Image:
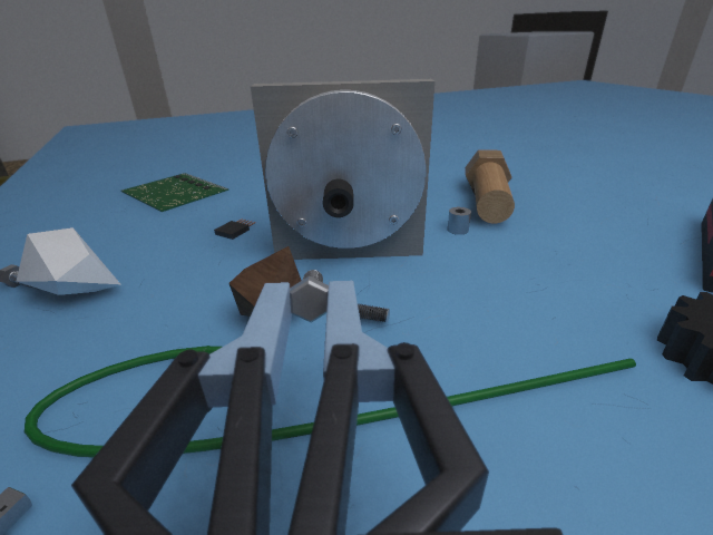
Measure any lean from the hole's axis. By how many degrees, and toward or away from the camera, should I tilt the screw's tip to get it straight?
18 degrees, toward the camera.
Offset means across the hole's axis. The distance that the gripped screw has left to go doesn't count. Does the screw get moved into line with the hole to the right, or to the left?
right
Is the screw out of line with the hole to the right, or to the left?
left
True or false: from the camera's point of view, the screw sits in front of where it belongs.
True
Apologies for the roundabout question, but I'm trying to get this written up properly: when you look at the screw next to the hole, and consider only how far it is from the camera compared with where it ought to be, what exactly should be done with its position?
Move it farther from the camera
